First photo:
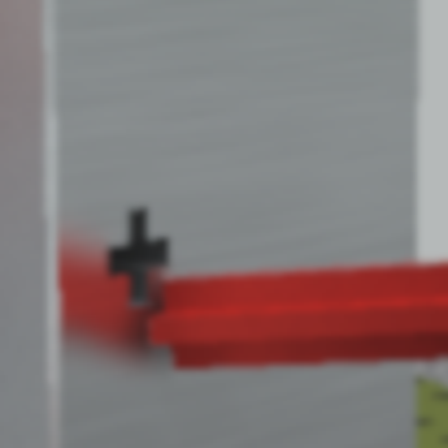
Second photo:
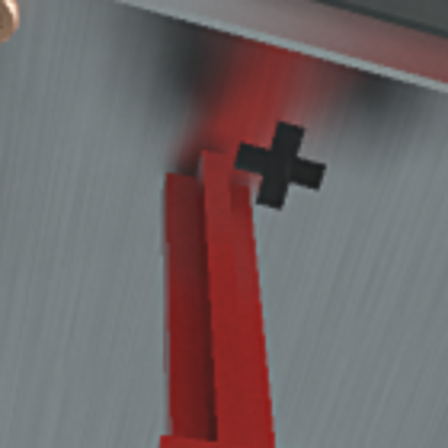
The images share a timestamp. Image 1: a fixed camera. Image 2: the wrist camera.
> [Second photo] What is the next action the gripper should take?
Swing the gripped workpiece's rear end 6.8 deg to the left and 6.8 deg nearer to the camera, pivoting on its leading end. Move the gripped workpiece 8.1 mm to the right and 3.7 mm nearer to the camera. Then guide it straight in.

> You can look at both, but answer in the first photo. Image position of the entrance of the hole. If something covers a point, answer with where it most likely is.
(138, 257)

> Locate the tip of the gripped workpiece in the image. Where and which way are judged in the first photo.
(172, 323)

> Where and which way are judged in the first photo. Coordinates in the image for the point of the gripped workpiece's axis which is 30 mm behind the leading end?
(423, 310)

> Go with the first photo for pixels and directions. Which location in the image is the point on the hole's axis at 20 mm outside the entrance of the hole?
(295, 274)

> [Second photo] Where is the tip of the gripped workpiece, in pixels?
(205, 188)

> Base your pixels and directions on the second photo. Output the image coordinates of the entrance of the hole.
(279, 166)

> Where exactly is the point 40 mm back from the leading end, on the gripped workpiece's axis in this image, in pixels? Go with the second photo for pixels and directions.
(218, 408)

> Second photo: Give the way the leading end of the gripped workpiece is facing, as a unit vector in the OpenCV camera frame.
[-0.06, -0.71, 0.71]

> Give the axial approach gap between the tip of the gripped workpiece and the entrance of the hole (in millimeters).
0.8 mm

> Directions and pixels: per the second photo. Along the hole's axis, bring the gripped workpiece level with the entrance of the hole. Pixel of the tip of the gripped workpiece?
(206, 185)

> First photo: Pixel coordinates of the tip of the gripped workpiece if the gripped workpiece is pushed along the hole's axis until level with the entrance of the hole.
(166, 322)

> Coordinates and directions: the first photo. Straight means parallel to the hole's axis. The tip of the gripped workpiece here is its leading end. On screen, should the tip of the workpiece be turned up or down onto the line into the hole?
up

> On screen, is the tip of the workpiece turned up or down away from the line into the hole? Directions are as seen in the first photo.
down
